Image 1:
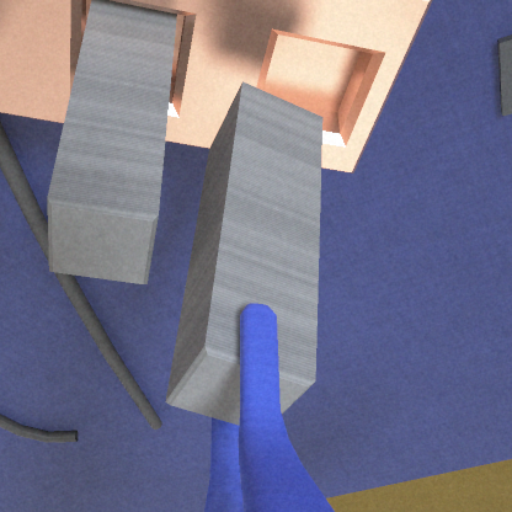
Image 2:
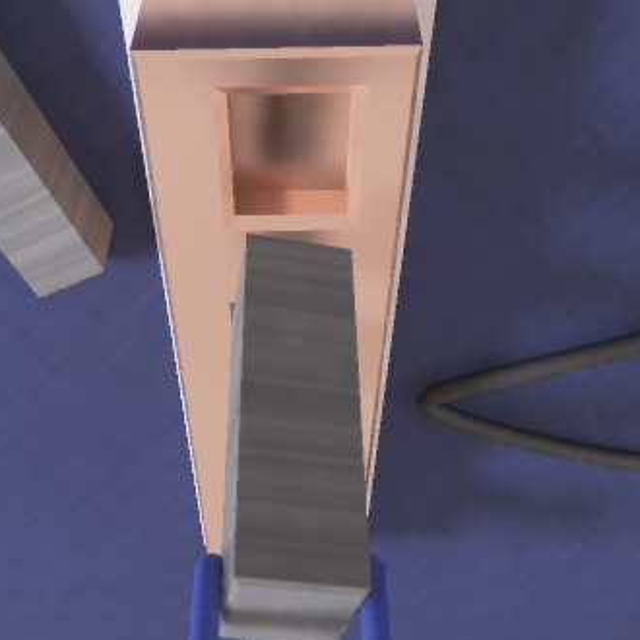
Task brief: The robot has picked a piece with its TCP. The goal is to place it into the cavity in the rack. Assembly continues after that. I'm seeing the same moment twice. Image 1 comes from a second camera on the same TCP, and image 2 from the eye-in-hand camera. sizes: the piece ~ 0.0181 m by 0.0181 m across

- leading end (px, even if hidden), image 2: (289, 280)
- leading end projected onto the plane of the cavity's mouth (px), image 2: (289, 224)

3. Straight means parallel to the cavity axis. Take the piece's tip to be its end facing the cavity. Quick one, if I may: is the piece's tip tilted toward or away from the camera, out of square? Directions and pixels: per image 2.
Toward

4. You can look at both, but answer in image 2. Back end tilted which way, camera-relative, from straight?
Away from the camera.
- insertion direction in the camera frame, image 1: [0.01, -0.84, 0.55]

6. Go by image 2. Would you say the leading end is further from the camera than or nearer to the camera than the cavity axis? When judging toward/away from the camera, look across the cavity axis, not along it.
further
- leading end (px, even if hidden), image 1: (264, 131)
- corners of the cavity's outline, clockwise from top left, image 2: (226, 100), (355, 98), (347, 220), (233, 221)
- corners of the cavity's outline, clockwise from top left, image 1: (278, 39), (373, 58), (340, 139), (255, 123)
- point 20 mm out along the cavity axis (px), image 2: (291, 229)
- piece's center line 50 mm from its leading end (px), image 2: (289, 515)
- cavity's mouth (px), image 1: (311, 92)
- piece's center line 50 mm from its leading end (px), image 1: (245, 313)
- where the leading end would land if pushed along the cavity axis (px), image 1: (262, 82)
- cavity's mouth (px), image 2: (290, 164)

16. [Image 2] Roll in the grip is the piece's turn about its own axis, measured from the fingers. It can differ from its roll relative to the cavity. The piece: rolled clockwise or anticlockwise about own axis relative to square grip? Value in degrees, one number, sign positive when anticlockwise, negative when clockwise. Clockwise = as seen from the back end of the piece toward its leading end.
-11
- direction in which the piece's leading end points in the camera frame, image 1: [0.10, -0.82, 0.56]

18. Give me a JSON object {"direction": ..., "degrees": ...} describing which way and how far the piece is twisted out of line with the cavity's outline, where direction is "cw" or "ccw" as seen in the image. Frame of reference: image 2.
{"direction": "cw", "degrees": 11}

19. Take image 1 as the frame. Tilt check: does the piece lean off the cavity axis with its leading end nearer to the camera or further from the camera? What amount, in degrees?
further, 2°

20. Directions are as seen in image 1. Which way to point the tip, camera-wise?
Toward the camera.

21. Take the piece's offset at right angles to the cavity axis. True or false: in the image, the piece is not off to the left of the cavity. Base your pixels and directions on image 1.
False

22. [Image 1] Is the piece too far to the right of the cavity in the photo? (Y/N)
N
